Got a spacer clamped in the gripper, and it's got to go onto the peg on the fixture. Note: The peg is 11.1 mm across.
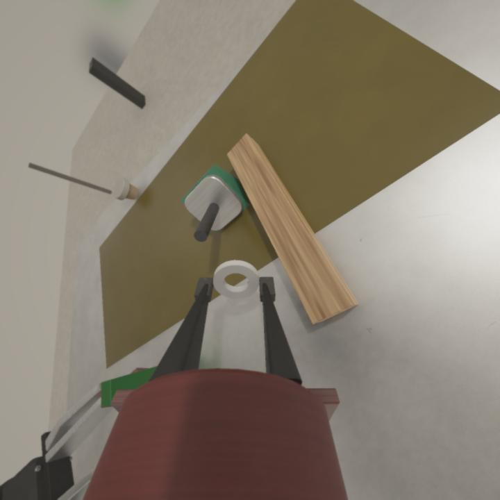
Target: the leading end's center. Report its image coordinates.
(236, 277)
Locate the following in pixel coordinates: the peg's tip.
(200, 236)
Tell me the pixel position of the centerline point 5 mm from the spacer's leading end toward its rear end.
(236, 282)
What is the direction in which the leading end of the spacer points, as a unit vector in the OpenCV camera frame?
[0.00, -0.58, 0.82]
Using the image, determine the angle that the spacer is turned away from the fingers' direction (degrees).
0.0 deg
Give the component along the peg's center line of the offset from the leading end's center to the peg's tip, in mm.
26 mm
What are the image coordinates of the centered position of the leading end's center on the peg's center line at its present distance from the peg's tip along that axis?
(191, 255)
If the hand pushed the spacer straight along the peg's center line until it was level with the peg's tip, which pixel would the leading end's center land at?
(240, 257)
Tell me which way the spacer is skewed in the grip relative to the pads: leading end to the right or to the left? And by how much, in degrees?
Unclear from this view: probably between 7.0 deg left and 24.0 deg right. I'd look again from closer, or from another side.
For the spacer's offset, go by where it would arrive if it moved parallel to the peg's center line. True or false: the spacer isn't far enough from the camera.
False
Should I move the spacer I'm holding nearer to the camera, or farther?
I should move it nearer.
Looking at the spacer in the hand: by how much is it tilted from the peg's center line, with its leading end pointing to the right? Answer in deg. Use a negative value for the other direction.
-3.5
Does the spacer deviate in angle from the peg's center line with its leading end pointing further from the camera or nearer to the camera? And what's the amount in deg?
Further, 1.6 deg
